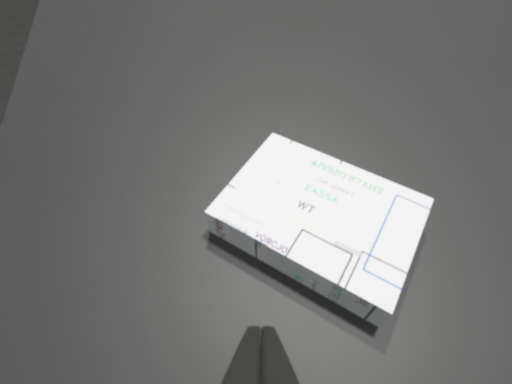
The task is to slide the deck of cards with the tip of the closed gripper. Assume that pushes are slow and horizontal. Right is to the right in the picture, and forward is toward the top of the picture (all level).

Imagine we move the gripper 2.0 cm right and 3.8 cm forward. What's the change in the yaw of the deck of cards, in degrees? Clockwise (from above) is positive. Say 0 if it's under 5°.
0

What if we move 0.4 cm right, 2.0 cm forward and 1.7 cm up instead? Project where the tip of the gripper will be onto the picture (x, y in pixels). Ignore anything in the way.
(271, 260)

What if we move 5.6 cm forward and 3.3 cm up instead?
(259, 157)

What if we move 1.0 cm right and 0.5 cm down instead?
(288, 335)
